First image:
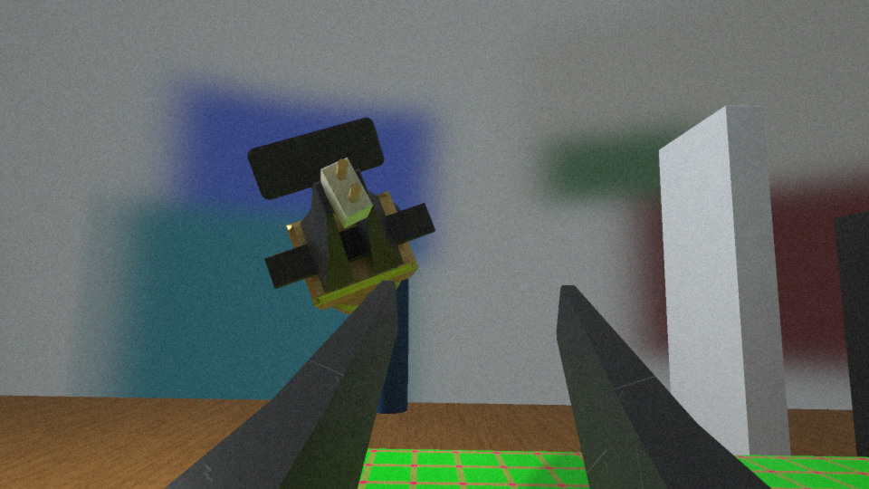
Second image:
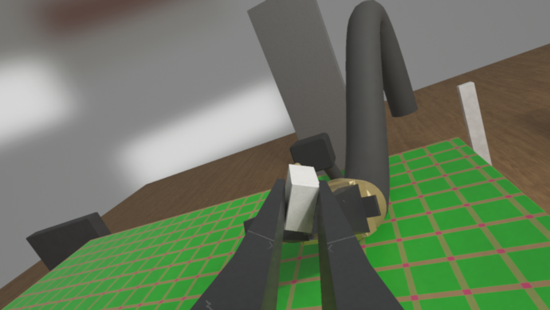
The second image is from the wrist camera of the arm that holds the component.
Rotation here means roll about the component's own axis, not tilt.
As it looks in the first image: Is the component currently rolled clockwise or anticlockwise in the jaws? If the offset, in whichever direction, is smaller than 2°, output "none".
Anticlockwise
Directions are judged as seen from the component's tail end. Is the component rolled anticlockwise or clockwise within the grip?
Clockwise
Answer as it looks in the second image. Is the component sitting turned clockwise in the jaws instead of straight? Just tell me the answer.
Yes
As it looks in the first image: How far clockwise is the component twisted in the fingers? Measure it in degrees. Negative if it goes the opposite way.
-8
